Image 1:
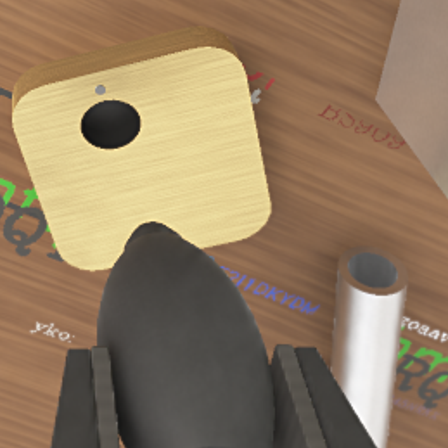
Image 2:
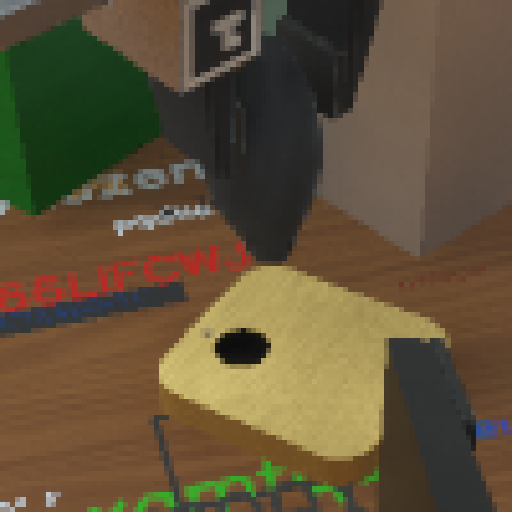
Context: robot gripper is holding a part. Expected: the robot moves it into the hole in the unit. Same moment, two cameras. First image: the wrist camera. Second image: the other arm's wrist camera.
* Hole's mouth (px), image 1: [110, 125]
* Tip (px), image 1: [151, 238]
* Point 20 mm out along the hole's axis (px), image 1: [123, 194]
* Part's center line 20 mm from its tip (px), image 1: [173, 329]
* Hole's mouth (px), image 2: [242, 347]
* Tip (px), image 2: [271, 254]
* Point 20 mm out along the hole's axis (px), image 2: [238, 273]
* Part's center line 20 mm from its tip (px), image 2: [262, 165]
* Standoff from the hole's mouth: 25.3 mm
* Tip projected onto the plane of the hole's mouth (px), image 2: [273, 349]
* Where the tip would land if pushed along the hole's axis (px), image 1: [131, 145]

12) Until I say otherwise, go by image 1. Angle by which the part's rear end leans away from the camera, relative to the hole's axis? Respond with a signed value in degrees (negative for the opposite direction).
-6

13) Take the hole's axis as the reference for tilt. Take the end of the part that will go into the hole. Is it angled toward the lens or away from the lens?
Away from the lens

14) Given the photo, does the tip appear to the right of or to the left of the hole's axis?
Right

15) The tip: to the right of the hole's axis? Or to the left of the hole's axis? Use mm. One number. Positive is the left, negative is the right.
-3.3

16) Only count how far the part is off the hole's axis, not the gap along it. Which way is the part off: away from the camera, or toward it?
away

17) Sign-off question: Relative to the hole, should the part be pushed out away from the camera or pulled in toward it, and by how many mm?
In toward the camera, 5.9 mm

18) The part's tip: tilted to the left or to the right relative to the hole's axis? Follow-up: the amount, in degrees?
1° left

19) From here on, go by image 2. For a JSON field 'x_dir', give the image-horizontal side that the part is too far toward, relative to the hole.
right

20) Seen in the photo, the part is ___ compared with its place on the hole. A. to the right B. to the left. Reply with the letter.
A
